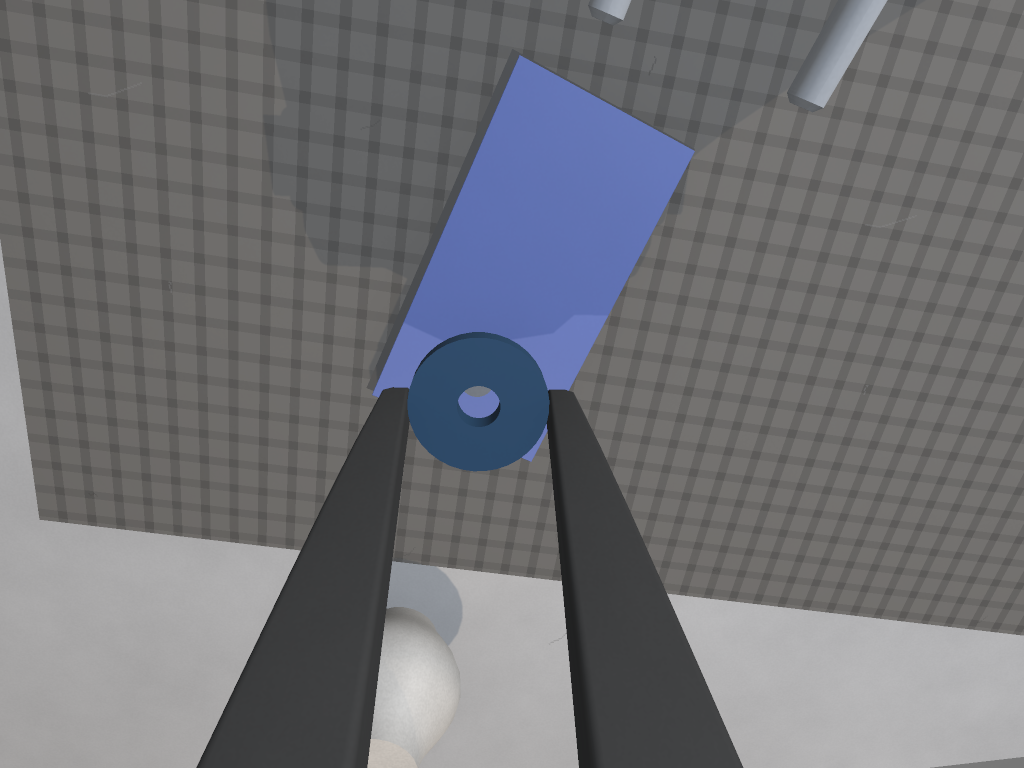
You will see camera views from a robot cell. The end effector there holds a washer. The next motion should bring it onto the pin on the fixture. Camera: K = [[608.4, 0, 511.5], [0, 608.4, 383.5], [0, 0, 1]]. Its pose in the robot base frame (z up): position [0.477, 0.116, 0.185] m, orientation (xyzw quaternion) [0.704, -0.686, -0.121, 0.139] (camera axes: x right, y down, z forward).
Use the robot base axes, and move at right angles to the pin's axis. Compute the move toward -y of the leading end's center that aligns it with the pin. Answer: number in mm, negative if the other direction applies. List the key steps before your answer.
Move to the right ≈ -0.5 mm, along [0.00, -1.00, -0.03]
Move further from the camera ≈ -1.9 mm, along [-1.00, 0.00, 0.07]
y: -0.5 × -1.0 + -1.9 × 0.0 = 0.5 mm
Answer: -0.5

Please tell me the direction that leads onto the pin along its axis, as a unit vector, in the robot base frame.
[-0.07, 0.03, -1.00]

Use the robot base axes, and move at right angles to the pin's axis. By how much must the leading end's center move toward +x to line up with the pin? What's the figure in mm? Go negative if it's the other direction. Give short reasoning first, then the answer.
Move to the right ≈ -0.5 mm, along [0.00, -1.00, -0.03]
Move further from the camera ≈ -1.9 mm, along [-1.00, 0.00, 0.07]
x: -0.5 × 0.0 + -1.9 × -1.0 = 1.9 mm
Answer: 1.9

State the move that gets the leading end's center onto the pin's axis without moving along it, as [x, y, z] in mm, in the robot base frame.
[1.9, 0.5, -0.1]

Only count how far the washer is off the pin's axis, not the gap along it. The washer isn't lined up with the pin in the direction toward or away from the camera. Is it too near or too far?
Too far

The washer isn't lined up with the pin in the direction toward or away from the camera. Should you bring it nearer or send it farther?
Nearer

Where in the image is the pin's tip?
[477, 380]

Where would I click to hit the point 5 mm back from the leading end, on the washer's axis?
[478, 405]

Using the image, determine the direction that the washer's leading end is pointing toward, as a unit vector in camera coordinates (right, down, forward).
[-0.05, -0.30, 0.95]

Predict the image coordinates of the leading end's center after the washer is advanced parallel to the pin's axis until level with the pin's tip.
[478, 387]
